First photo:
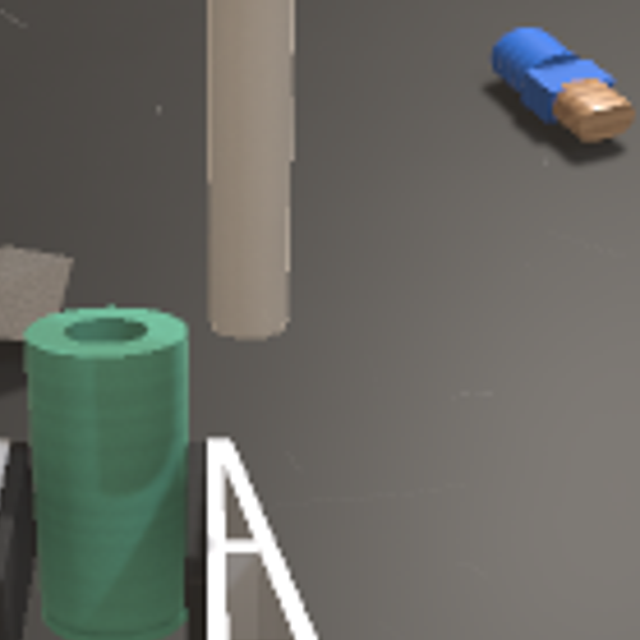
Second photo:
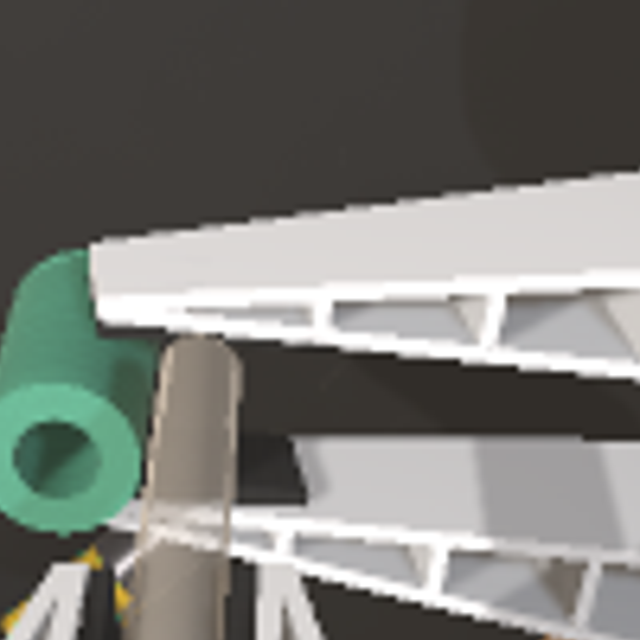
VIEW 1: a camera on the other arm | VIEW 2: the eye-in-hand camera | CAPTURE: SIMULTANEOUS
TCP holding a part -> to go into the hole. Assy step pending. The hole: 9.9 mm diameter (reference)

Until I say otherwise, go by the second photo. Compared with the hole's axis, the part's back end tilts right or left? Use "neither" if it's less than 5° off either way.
neither
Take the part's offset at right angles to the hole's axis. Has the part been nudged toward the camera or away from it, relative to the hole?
Toward it
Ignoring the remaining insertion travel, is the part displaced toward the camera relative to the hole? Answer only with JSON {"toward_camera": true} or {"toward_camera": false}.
{"toward_camera": true}
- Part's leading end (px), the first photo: x=248, y=327
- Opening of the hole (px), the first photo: x=105, y=330
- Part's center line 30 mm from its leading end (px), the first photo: x=250, y=23
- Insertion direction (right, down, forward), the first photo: [0.01, 0.90, 0.44]
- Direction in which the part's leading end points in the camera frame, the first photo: [0.01, 0.90, 0.44]
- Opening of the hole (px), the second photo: x=57, y=460
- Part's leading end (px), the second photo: x=201, y=366
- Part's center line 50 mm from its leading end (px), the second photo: x=175, y=625
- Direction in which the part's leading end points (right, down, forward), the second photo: [0.02, -0.60, 0.80]
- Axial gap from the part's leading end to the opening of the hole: 5 mm
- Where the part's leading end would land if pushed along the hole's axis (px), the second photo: x=203, y=346
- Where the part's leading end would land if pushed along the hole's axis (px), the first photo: x=247, y=371
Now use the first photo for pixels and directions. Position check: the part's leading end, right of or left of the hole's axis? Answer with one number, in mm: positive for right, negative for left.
+16
